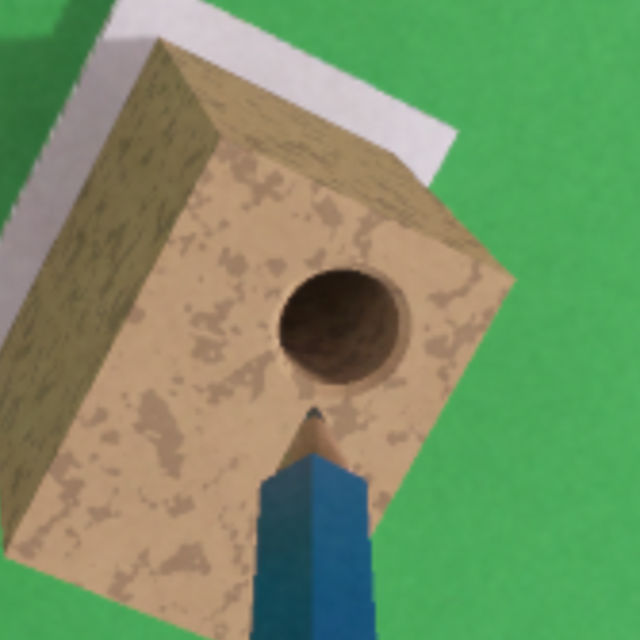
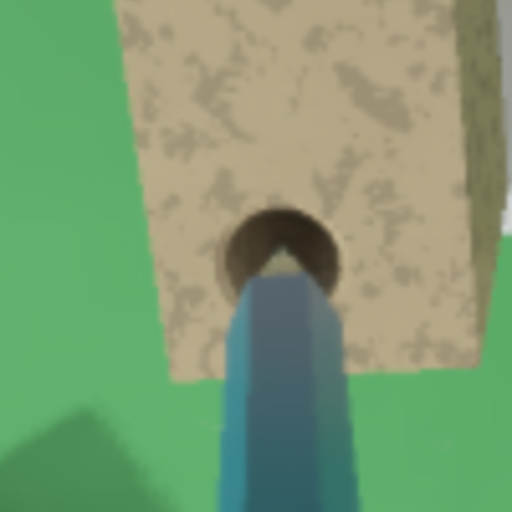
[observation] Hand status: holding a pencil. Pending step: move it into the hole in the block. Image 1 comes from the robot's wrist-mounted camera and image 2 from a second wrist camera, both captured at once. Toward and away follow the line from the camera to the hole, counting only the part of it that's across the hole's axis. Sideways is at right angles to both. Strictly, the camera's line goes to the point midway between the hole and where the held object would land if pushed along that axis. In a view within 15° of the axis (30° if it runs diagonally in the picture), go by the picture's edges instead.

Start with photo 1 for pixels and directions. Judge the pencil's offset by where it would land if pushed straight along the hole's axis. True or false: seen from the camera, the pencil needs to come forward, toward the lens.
True

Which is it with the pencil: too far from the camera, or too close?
Too far from the camera, 1.3 mm.

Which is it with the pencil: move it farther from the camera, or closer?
Move it closer to the camera, 1.3 mm.

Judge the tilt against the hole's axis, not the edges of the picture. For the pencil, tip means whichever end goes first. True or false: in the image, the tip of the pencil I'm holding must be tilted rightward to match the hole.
False

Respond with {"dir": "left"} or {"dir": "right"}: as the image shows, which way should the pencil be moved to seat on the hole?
{"dir": "right"}
